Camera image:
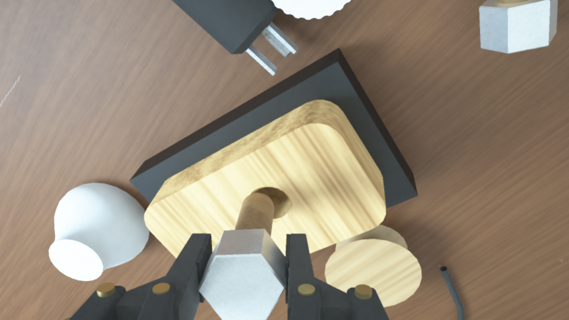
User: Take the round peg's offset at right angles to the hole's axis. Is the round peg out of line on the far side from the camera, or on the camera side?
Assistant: On the far side from the camera, 1.2 mm.
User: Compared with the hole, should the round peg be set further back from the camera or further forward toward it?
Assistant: Further forward
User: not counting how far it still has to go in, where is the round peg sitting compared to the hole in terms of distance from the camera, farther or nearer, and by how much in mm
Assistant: farther, 1.2 mm
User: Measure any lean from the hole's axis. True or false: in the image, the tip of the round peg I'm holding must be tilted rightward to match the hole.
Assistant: True
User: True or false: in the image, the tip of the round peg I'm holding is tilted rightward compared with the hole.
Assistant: False
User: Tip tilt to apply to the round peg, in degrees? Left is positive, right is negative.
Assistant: -3°
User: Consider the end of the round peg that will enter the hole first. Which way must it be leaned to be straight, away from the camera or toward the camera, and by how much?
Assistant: Toward the camera, 14°
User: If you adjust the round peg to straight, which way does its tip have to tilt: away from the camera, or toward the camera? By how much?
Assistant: Toward the camera, 14 degrees
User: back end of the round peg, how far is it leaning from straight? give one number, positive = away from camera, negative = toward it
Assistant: -14°
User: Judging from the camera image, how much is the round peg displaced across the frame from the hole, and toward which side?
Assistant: 4.7 mm toward the left
